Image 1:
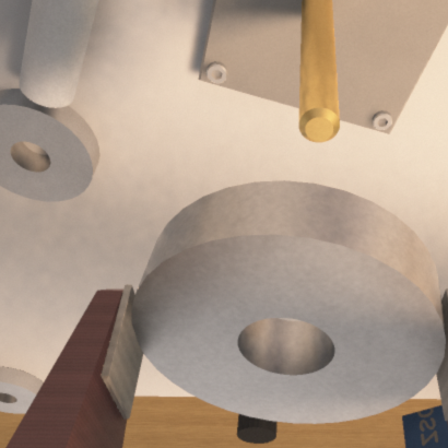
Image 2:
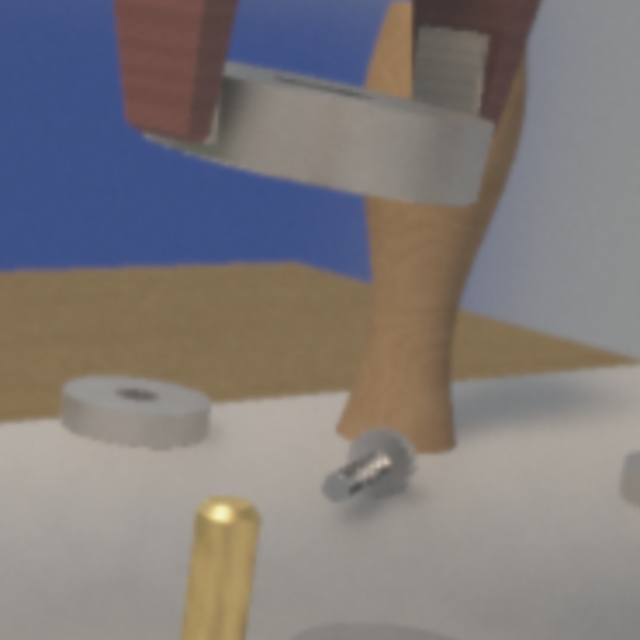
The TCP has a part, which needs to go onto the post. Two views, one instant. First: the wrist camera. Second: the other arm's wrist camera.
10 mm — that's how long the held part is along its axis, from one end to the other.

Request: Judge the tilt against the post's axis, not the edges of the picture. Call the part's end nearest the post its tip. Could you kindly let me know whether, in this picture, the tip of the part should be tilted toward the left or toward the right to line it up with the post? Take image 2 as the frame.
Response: The tip should be tilted toward the right.
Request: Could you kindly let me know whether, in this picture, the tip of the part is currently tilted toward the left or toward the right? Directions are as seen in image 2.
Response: The tip is tilted toward the left.
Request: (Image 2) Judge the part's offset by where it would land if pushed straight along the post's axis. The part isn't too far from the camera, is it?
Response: Yes, it is.
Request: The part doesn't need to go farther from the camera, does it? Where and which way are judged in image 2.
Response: No, it doesn't.
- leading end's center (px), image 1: (293, 293)
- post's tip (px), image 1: (319, 129)
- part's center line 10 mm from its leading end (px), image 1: (286, 346)
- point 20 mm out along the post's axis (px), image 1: (320, 191)
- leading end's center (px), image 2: (307, 166)
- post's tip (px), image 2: (230, 501)
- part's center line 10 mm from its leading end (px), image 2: (324, 90)
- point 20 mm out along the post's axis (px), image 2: (248, 358)
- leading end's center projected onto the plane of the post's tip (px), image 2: (263, 502)
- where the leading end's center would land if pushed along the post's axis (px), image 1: (297, 122)
